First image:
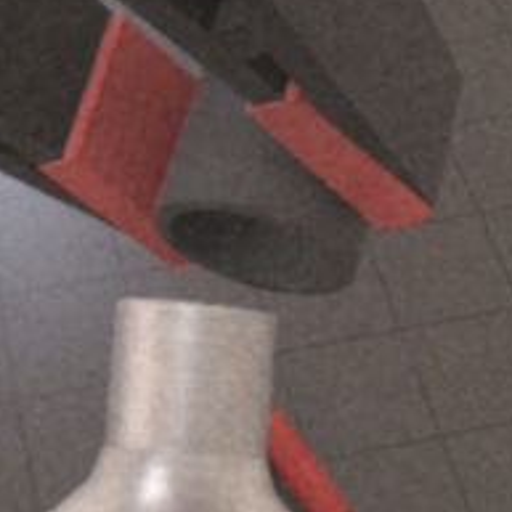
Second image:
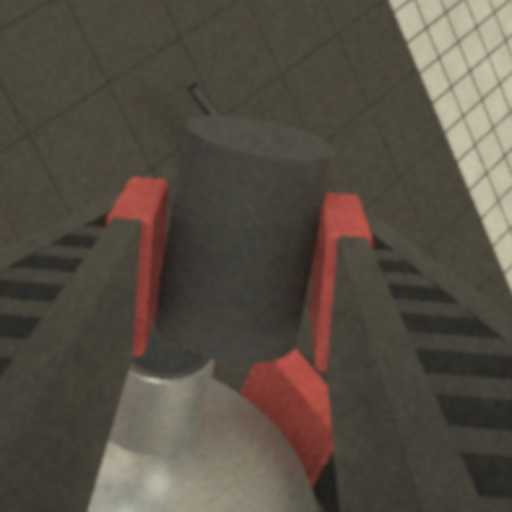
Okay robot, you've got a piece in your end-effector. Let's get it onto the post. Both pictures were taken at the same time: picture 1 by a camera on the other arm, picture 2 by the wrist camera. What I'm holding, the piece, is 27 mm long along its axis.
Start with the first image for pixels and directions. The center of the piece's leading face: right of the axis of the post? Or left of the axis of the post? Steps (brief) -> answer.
Leading end at (252, 251), post at (196, 307)
Gap along the axis ≈ 5.1 mm
Pushed straight on, it lands at (247, 305)
Its miss has a component of 50.4 px right
Scale that way ≈ 10.44 px/mm
Offset = 50.4 / 10.44 = 4.8 mm
Final answer: right

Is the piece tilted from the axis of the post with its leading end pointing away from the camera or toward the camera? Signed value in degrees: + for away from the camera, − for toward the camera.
-14

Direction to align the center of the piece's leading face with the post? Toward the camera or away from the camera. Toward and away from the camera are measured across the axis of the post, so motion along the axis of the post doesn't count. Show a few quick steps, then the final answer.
The first image: leading end at (252, 251), post at (196, 307)
The second image: leading end at (224, 329), post at (161, 338)
Let g be the gap along the axis, d the offset away from the first image's camera, and s the offset to the right in the first image
s ≈ 4.8 mm
In the first image it looks 5.7 mm out along the axis: 1.0 g - 0.08 d = 5.7
In the second image it looks 8.2 mm across the axis (right is positive): -0.69 d + 0.72 s = 8.2
Solving: g = 5.1 mm, d = -6.9 mm
Final answer: away

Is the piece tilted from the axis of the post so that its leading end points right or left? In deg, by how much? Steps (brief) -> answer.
Leading end at (252, 251)
10 mm back along its center line: (282, 157)
If it were straight, that would be at (260, 145)
The difference has a component of 23.0 px right
At about 10.56 px/mm, that's 23.0 / 10.56 = 2.2 mm
Its tail end leans asin(2.2 / 10) = 13° that way, so its leading end points left
Final answer: 13° left
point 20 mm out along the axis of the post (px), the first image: (213, 106)
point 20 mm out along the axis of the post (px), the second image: (182, 224)
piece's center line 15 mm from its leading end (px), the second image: (244, 224)
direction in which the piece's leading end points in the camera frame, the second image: [-0.18, 0.97, 0.15]
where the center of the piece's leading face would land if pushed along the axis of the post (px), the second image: (218, 356)
